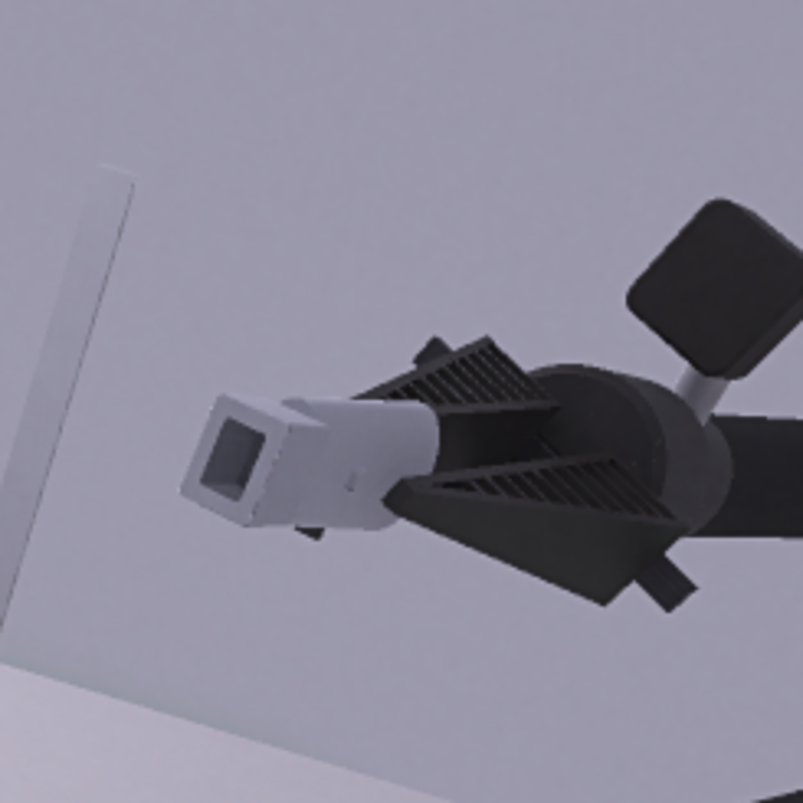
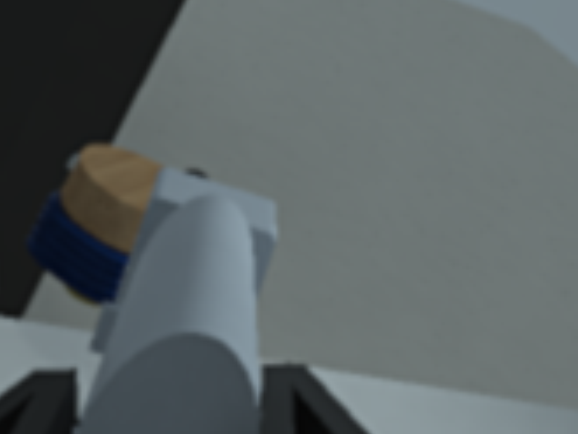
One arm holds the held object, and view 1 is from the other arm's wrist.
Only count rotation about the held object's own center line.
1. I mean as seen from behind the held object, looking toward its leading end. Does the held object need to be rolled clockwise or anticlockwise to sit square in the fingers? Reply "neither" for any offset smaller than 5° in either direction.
Anticlockwise

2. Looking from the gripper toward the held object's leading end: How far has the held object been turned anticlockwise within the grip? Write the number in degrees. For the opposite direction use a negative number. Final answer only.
-19
